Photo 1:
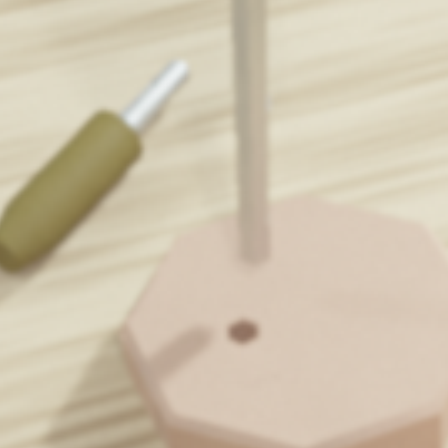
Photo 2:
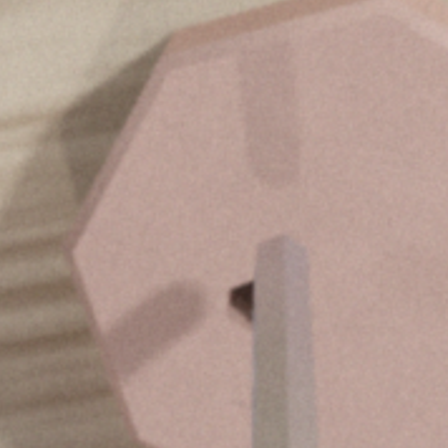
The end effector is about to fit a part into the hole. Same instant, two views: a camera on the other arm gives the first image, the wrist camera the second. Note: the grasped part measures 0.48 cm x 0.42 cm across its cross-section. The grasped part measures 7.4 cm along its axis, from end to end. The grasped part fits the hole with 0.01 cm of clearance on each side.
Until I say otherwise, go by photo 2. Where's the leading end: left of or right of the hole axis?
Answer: Right
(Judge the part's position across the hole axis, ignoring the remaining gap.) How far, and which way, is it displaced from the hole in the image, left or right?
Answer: 1.5 mm right
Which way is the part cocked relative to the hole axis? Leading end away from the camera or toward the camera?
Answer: Toward
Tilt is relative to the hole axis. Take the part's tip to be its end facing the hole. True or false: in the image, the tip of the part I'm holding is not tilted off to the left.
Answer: False
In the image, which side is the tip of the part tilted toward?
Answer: Left
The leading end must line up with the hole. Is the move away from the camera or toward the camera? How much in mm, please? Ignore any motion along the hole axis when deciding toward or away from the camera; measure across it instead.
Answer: Away, 7.5 mm
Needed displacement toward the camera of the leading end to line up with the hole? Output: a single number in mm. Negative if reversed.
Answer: -7.5
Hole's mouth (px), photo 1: (243, 331)
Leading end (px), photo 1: (254, 255)
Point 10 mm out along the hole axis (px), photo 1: (235, 276)
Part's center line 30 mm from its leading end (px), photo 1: (250, 72)
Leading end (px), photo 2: (281, 258)
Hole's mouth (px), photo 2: (252, 306)
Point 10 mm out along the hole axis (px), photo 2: (241, 352)
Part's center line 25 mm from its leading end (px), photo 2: (283, 406)
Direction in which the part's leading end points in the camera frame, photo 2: [-0.02, -0.43, 0.90]
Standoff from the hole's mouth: 6.8 mm
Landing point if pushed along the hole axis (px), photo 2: (286, 230)
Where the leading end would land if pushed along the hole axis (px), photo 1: (259, 292)
